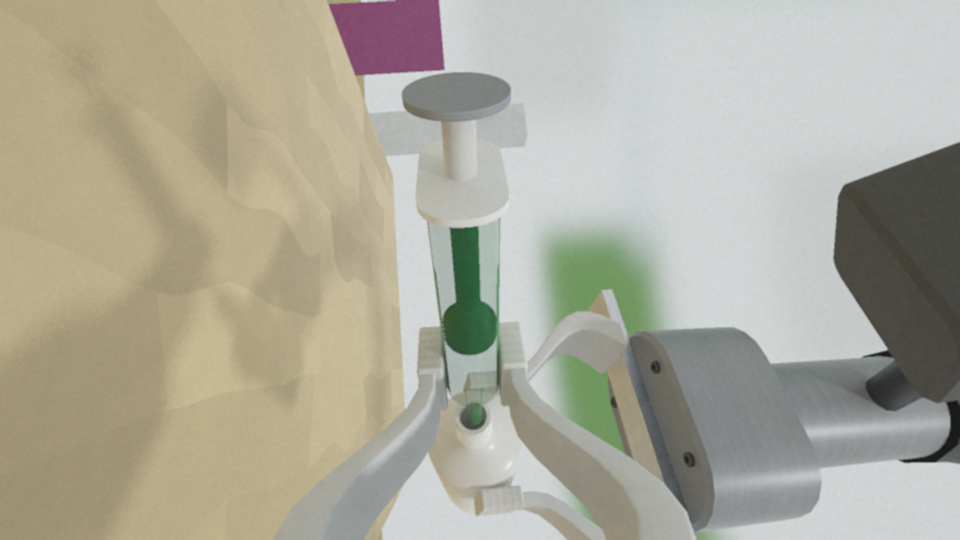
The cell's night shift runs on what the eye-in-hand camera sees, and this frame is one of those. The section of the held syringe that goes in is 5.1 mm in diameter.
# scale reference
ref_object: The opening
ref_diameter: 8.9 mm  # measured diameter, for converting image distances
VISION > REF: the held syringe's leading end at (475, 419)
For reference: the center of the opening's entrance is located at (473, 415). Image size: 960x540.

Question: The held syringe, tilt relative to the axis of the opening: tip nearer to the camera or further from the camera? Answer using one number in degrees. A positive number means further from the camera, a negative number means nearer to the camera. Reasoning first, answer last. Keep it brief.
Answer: If it were straight, the held syringe would be seen about 16° from end-on
It's seen about 29° from end-on
Its back end leans 29 - 16 = 13° further from the camera, so its tip points nearer to the camera
Answer: -13
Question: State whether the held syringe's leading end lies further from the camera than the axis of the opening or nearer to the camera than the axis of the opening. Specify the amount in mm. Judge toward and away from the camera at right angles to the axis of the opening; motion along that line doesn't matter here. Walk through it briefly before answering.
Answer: Tip at (475, 419), opening at (473, 415)
Gap along the axis ≈ 0.6 mm
Pushed straight in, it lands at (475, 419)
Its miss has a component of 3.9 px nearer to the camera
Scale that way ≈ 3.19 px/mm
Offset = 3.9 / 3.19 = 1.2 mm
Answer: 1.2 mm nearer
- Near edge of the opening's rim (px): (474, 430)
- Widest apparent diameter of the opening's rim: 28 px
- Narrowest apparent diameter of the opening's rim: 28 px
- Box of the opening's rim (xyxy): [459, 402, 486, 430]
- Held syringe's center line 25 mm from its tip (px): (472, 372)
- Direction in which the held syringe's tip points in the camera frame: [0.03, 0.75, 0.67]
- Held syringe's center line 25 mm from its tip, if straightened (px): (473, 392)
